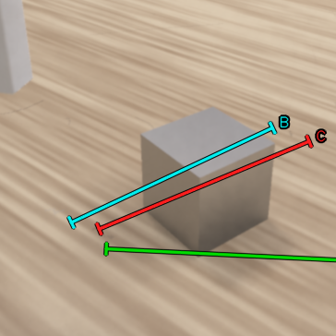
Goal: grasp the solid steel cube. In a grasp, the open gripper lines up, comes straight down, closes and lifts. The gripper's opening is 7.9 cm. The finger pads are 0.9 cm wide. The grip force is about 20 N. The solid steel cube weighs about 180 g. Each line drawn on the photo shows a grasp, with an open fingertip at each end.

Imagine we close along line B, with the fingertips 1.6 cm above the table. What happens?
It's held firmly, and lifts cleanly.
